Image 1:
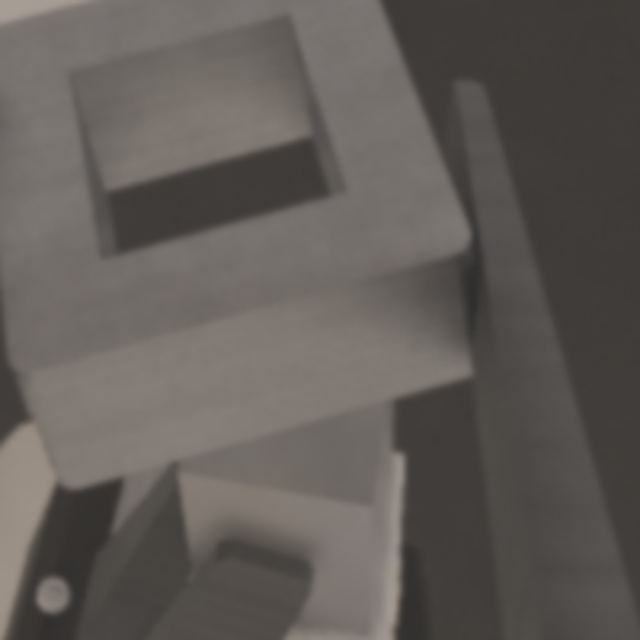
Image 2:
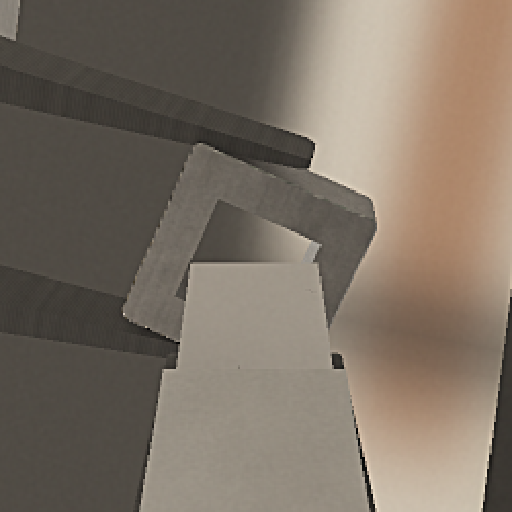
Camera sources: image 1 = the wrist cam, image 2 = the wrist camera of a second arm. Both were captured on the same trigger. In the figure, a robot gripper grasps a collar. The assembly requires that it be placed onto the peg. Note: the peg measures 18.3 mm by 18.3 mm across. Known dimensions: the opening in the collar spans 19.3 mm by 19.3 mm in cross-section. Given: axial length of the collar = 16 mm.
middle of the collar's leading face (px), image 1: [231, 250]
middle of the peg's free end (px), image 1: [291, 394]
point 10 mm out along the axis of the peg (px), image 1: [288, 343]
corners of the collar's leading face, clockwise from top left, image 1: [15, 147], [369, 53], [489, 372], [58, 496]
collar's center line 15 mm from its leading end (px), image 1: [203, 137]
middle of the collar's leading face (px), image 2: [247, 270]
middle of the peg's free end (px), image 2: [254, 320]
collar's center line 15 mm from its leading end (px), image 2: [253, 245]
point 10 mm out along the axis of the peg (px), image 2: [254, 290]
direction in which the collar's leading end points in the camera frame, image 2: [-0.07, 0.17, -0.98]
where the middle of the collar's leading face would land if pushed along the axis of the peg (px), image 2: [246, 347]
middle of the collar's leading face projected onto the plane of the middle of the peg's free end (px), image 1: [243, 399]
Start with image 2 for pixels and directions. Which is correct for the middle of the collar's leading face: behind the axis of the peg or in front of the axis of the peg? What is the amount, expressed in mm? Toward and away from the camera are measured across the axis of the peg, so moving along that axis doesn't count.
behind, 4.4 mm
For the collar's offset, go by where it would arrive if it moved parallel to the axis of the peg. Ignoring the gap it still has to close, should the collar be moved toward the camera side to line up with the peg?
Yes
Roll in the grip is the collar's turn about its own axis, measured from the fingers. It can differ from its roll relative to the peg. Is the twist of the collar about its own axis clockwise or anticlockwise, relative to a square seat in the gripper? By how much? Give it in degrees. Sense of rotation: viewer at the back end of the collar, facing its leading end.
anticlockwise, 12.5 degrees
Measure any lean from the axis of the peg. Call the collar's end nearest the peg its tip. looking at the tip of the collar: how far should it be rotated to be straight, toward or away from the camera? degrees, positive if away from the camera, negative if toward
+6.9°
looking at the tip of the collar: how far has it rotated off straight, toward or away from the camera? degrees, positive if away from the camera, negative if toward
-6.9°
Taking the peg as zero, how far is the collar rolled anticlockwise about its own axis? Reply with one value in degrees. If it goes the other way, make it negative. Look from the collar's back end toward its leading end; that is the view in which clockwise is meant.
23.5
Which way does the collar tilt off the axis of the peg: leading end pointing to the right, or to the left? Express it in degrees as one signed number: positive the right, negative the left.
-3.8
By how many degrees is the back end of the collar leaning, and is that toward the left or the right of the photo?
3.8°, toward the right.
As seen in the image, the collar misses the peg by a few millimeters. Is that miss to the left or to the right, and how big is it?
To the left, 1.2 mm
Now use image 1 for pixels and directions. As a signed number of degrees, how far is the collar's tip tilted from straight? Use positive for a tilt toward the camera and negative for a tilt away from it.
+5.3°
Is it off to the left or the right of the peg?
left
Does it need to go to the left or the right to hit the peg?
right
